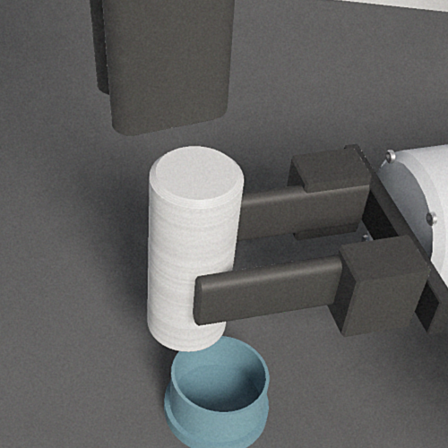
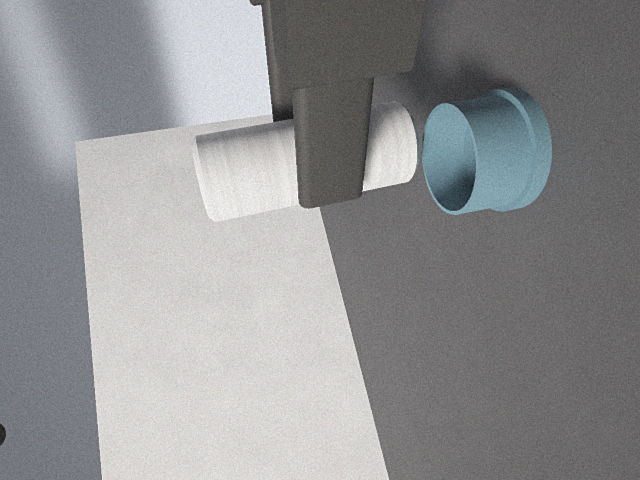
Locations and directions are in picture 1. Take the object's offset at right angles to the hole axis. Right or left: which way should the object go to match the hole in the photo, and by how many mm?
Right, 15.0 mm
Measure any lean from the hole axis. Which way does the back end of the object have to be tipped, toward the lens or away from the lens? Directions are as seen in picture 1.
Away from the lens
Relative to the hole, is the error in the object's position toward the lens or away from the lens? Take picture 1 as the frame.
Away from the lens
